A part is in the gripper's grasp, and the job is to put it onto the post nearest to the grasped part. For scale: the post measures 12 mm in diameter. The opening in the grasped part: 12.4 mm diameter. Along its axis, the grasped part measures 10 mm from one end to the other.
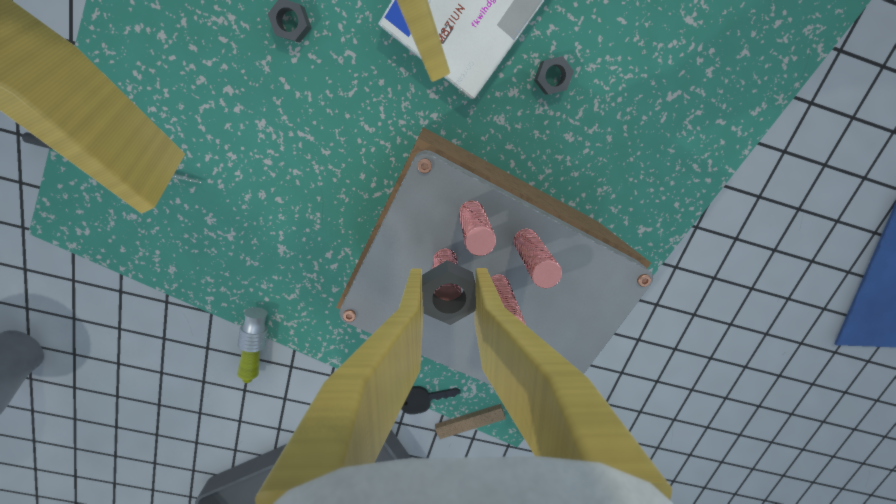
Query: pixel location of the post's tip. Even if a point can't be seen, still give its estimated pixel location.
(447, 298)
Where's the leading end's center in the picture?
(448, 286)
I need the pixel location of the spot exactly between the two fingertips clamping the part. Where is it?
(448, 297)
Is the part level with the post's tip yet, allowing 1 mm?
Yes
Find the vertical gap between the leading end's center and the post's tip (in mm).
0.5 mm
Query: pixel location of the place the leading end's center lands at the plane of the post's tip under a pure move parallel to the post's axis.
(448, 285)
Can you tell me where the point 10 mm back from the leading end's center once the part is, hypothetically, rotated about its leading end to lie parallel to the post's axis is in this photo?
(448, 297)
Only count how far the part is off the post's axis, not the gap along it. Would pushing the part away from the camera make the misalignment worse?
No
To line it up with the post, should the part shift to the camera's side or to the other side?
the other side
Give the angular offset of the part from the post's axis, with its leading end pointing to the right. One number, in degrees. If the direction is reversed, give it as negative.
-1
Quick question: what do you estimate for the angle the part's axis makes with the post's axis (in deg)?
2 degrees
